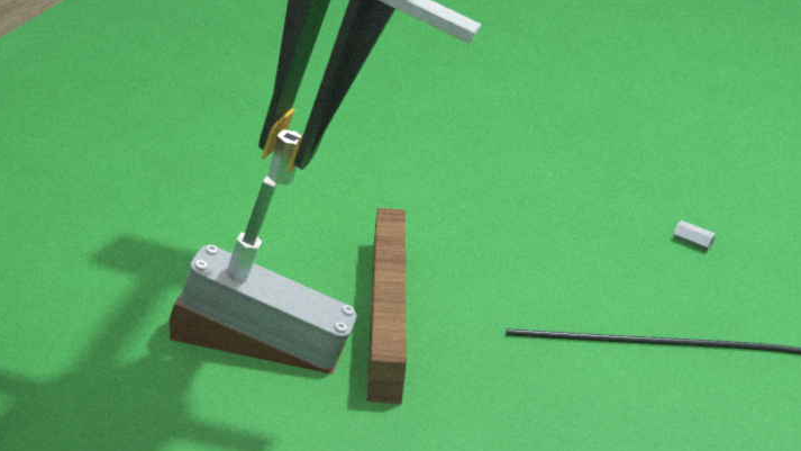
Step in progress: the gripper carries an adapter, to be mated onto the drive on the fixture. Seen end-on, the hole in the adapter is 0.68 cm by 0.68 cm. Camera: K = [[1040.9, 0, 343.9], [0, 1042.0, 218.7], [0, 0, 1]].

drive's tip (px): (270, 180)
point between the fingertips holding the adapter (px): (285, 156)
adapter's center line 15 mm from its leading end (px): (287, 151)
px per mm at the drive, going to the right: 2.1
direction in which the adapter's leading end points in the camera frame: [-0.25, 0.83, 0.50]
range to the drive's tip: 49.6 cm
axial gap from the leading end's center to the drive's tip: 1.9 mm
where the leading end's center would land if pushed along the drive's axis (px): (279, 181)
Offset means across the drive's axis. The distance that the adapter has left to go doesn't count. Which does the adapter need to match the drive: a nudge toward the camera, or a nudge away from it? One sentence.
It needs a nudge toward the camera.
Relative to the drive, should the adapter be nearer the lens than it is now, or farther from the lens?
Nearer
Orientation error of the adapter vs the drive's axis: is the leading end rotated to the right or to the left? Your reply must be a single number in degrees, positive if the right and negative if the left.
5
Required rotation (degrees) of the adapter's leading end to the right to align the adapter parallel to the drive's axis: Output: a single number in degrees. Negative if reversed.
-5
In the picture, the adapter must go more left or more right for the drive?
More left
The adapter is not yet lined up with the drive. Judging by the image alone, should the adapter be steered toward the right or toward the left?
Toward the left
